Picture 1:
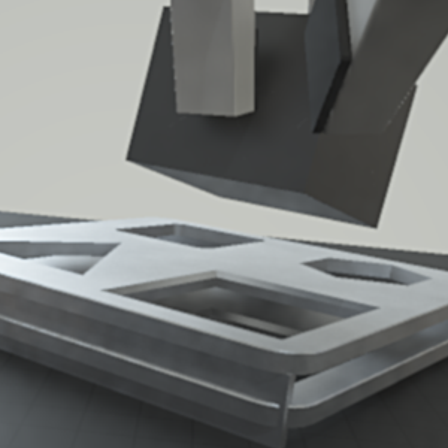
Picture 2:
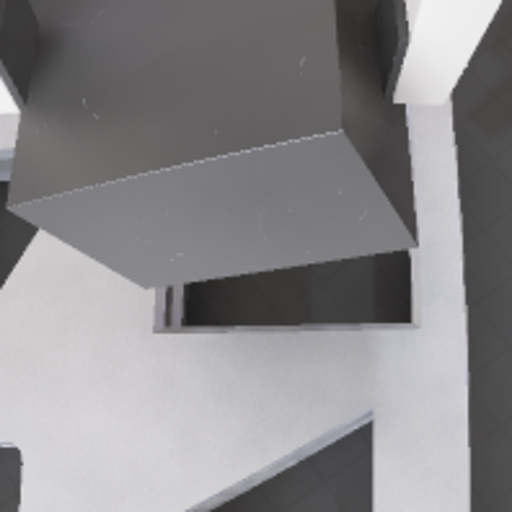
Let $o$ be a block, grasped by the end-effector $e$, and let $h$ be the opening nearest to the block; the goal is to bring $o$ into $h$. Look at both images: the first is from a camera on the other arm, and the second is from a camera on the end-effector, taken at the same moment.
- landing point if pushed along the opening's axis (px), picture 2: (294, 201)
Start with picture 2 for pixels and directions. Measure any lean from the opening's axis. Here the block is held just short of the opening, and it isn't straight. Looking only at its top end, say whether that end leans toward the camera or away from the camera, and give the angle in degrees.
Away from the camera, 6°
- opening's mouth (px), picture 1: (243, 299)
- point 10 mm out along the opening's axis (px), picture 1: (247, 266)
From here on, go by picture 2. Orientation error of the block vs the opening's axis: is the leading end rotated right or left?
right
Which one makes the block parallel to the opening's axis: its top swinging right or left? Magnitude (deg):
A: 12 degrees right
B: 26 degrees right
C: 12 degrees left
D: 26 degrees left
A
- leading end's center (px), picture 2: (272, 140)
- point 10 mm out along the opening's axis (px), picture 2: (279, 187)
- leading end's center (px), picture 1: (255, 196)
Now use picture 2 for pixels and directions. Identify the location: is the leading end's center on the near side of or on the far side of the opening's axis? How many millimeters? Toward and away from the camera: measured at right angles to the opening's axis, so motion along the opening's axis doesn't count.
0.0 mm
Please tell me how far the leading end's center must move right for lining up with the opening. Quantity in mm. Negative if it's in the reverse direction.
-2.2
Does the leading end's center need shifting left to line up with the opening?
yes
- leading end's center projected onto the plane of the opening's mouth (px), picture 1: (242, 300)
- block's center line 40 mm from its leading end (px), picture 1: (291, 57)
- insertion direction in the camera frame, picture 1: [-0.09, 0.96, 0.28]
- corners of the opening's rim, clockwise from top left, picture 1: (108, 290), (217, 271), (372, 307), (278, 336)
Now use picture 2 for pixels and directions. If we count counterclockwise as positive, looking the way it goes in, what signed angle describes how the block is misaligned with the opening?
2°
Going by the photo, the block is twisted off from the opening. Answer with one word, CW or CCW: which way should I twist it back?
CW
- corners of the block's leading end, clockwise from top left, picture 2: (160, 62), (393, 1), (418, 247), (145, 289)
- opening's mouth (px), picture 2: (286, 204)
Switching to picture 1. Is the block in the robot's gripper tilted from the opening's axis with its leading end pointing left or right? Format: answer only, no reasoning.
left
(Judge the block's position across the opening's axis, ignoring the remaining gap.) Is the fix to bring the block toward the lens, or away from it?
Away from the lens, 2.1 mm.
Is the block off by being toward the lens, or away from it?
Toward the lens, 2.1 mm.
